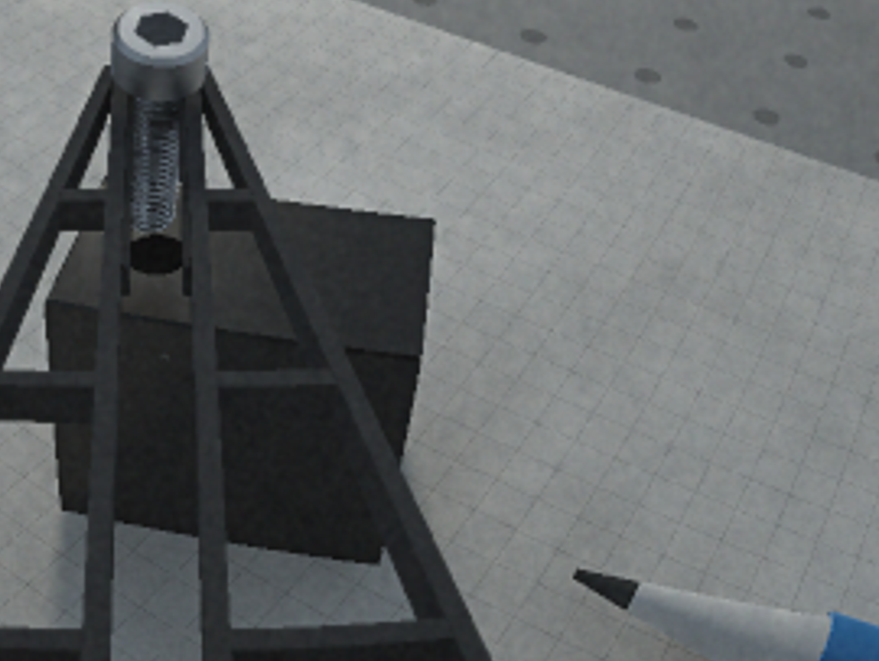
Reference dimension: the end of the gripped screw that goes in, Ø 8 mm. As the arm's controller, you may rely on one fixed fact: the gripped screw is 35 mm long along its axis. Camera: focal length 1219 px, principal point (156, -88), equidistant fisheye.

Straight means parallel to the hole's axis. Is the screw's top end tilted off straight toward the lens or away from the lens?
Toward the lens, 10 degrees.
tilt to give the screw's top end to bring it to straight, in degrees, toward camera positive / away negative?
-10°
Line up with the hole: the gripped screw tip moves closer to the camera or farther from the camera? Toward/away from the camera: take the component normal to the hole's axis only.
farther
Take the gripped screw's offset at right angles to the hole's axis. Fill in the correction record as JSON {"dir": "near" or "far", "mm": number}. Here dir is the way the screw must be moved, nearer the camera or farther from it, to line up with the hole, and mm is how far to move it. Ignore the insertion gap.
{"dir": "far", "mm": 1.3}
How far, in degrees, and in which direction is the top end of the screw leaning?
3° to the right
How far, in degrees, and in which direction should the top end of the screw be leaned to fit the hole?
3° to the left
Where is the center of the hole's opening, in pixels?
(156, 254)
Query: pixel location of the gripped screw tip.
(147, 213)
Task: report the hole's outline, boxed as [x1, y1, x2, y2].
[125, 234, 188, 275]
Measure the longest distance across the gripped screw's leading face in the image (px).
53 px
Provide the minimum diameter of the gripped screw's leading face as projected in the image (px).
39 px
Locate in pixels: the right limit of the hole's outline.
(188, 254)
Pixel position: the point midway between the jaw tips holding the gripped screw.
(156, 78)
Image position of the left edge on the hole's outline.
(124, 254)
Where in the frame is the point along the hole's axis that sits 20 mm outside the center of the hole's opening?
(156, 147)
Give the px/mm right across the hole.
6.7
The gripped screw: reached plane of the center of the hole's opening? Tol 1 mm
no
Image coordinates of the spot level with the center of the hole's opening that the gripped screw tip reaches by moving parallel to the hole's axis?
(147, 260)
